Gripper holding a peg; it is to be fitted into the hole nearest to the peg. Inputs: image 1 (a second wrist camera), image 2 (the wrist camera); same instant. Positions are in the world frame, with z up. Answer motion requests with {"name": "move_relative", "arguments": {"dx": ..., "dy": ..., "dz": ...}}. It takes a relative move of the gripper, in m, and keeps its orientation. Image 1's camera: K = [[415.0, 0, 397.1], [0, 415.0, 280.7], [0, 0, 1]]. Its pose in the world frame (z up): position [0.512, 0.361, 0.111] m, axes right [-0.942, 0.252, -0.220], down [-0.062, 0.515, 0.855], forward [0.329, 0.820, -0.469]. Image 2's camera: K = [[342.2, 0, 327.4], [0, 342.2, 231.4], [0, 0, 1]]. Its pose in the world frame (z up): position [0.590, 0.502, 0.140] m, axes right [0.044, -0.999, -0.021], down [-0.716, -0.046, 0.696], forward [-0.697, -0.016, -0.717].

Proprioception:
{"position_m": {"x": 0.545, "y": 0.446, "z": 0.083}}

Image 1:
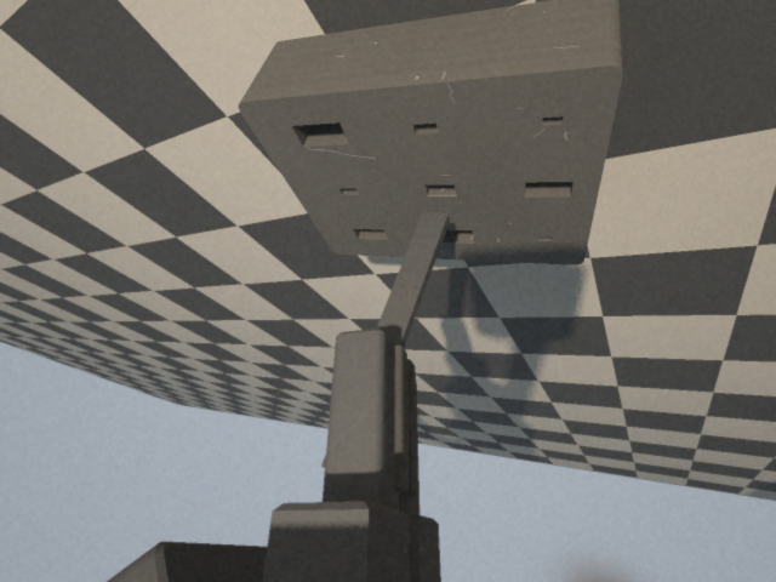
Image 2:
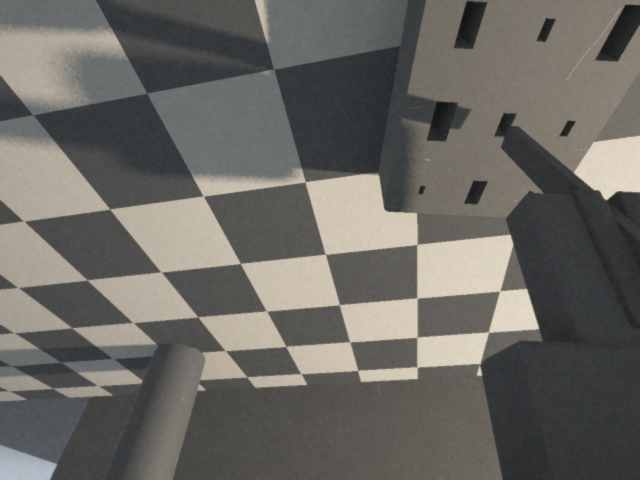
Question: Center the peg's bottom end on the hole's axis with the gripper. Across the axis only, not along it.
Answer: {"name": "move_relative", "arguments": {"dx": 0.000, "dy": -0.001, "dz": 0.000}}
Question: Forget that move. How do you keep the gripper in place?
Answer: {"name": "move_relative", "arguments": {"dx": 0.000, "dy": 0.000, "dz": 0.000}}
